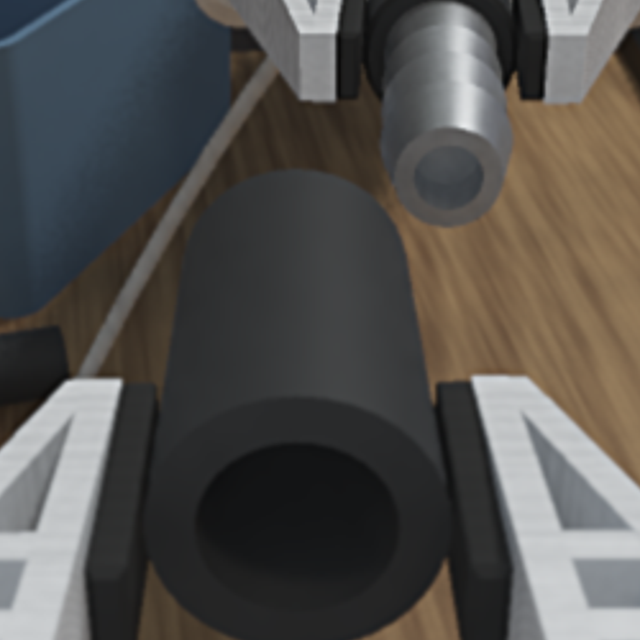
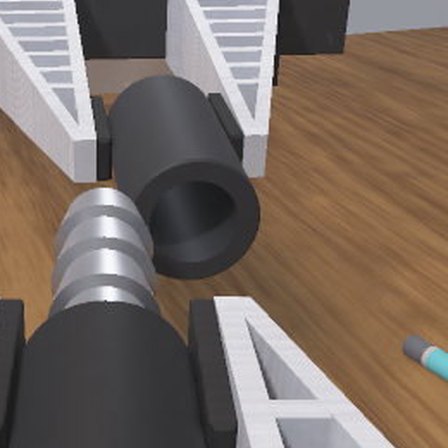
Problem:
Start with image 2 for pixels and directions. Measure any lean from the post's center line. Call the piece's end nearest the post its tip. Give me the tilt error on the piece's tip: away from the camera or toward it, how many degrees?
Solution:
Away from the camera, 2°
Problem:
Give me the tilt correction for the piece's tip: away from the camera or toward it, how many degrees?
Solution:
Toward the camera, 2°
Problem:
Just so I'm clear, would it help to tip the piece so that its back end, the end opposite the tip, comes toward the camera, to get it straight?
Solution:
No
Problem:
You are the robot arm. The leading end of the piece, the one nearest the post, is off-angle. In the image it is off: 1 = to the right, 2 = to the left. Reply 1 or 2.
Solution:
1
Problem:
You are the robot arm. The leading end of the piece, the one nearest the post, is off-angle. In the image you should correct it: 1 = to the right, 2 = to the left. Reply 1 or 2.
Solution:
2
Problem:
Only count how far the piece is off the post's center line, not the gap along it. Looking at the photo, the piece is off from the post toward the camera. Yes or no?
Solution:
No
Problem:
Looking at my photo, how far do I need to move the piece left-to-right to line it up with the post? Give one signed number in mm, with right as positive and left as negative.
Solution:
-10 mm
